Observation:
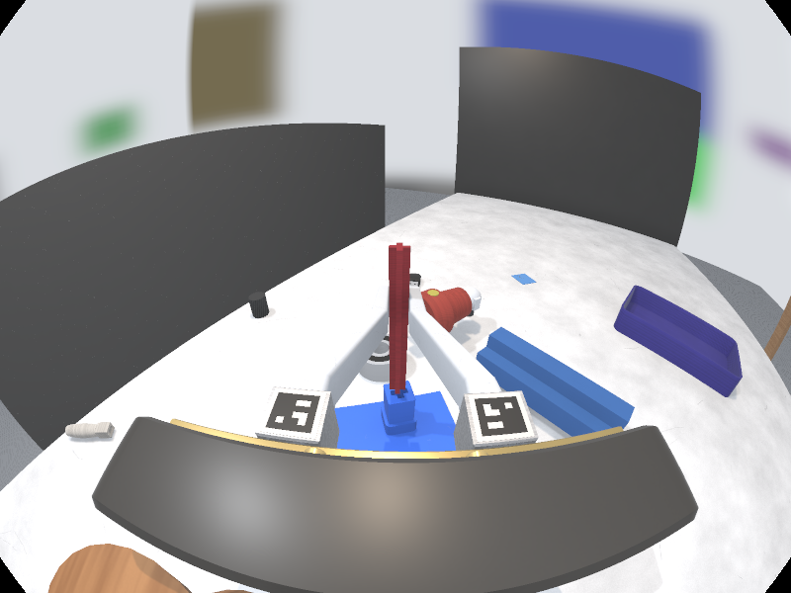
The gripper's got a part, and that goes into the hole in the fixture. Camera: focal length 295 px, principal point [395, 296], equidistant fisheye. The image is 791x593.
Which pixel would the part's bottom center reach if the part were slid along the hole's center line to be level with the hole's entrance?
[397, 393]

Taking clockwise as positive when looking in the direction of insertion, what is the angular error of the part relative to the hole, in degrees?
14°

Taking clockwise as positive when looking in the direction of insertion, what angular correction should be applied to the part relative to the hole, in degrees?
-14°

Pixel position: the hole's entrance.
[399, 391]

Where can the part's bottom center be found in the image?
[397, 387]

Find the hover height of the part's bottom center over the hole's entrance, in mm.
5

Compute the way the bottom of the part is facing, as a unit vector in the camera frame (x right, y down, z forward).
[-0.01, 0.86, 0.51]

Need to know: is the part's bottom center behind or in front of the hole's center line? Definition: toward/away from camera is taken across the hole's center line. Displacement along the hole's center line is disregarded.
In front
